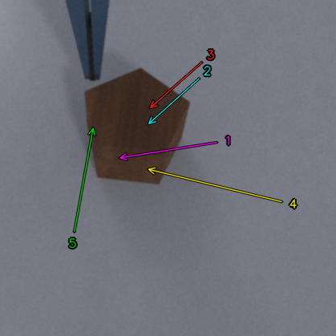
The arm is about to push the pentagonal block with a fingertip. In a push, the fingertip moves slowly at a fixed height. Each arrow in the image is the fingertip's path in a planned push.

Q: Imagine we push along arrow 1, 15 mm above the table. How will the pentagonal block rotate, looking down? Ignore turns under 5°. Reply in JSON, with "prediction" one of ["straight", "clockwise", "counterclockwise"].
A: {"prediction": "clockwise"}
